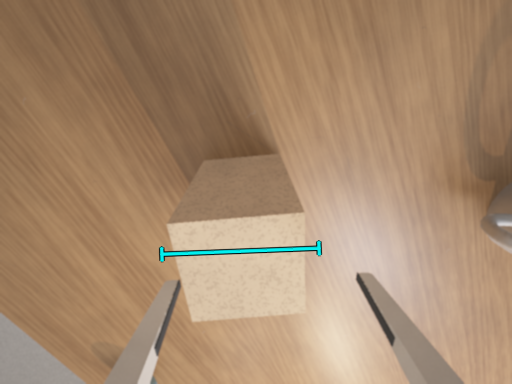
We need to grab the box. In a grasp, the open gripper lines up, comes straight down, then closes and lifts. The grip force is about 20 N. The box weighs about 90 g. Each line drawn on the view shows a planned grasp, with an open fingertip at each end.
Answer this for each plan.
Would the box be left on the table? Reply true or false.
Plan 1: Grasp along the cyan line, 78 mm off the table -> false
